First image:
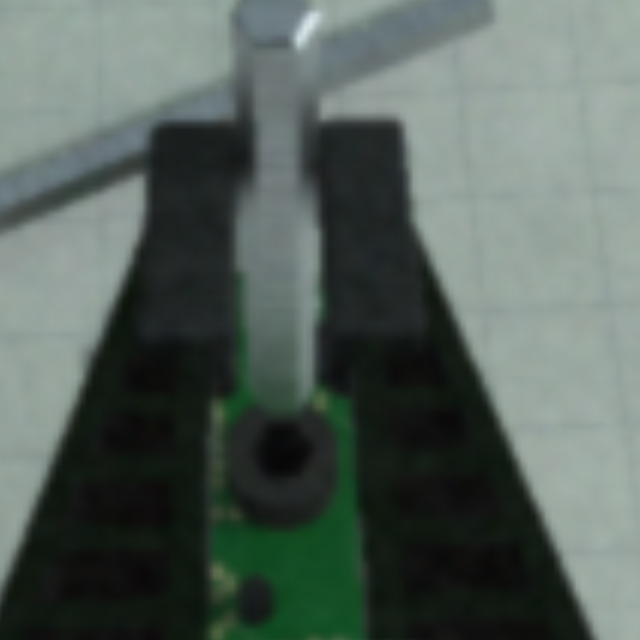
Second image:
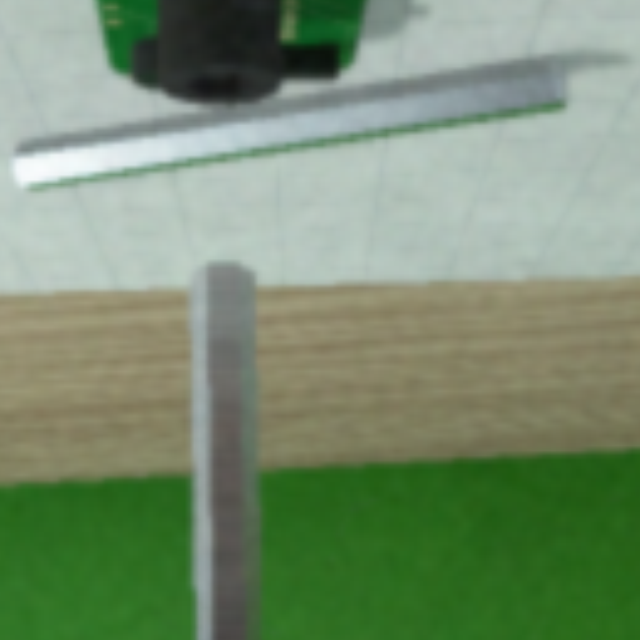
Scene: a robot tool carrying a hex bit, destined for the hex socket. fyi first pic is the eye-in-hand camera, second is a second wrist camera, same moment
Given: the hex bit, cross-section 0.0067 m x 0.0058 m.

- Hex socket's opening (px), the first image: (281, 450)
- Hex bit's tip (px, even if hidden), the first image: (281, 388)
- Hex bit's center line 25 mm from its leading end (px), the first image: (280, 289)
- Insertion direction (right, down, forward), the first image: [0.00, 0.46, 0.89]
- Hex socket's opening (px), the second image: (220, 85)
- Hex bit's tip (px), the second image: (222, 269)
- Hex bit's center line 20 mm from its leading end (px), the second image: (226, 464)
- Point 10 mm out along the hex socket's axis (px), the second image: (222, 183)
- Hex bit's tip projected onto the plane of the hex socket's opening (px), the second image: (219, 86)
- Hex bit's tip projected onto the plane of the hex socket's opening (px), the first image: (283, 449)
